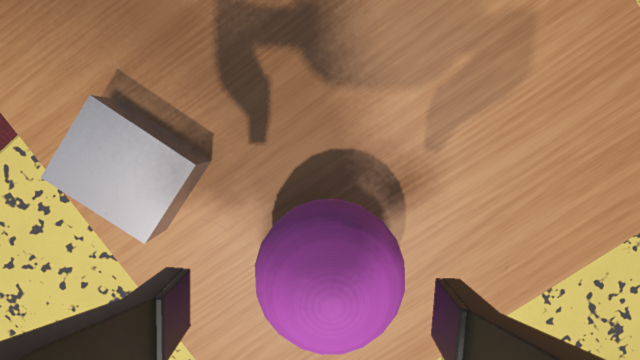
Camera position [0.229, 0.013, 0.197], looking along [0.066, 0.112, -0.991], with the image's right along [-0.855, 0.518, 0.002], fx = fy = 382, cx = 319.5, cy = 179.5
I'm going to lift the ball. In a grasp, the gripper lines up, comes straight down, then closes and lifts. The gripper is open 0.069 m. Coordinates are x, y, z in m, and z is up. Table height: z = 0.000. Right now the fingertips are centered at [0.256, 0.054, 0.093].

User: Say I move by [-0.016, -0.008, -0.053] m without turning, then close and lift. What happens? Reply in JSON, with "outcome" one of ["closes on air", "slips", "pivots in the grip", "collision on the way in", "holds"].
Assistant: {"outcome": "slips"}
